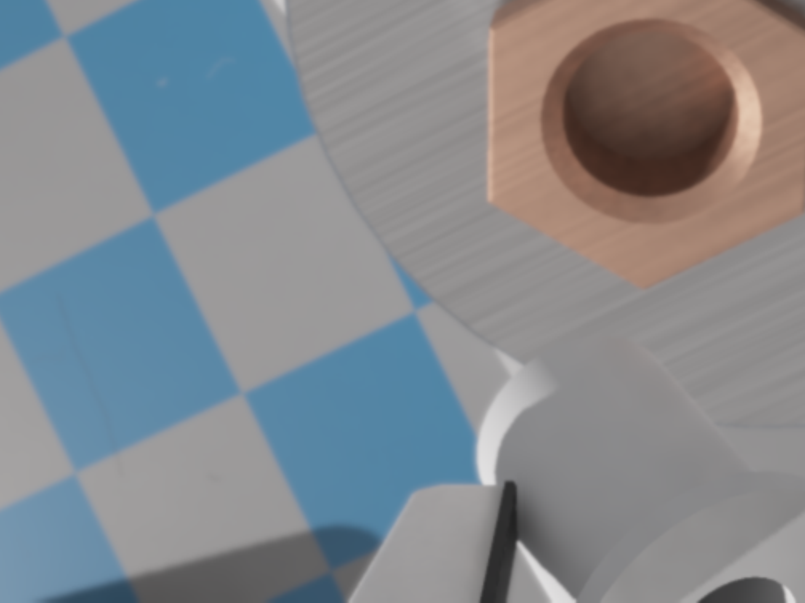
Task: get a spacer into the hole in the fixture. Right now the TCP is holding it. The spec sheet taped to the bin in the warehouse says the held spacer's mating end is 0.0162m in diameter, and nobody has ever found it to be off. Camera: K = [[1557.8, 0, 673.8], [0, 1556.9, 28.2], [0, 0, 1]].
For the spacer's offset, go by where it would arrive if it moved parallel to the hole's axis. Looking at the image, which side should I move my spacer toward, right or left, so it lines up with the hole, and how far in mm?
Right, 5 mm
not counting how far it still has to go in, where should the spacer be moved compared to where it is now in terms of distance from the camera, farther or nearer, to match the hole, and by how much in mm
nearer, 14 mm
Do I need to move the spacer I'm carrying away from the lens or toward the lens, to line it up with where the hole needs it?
I need to move it toward the lens.
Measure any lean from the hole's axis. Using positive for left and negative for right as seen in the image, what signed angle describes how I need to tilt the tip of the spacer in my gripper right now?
-25°
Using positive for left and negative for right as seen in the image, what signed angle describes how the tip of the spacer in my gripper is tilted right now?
25°
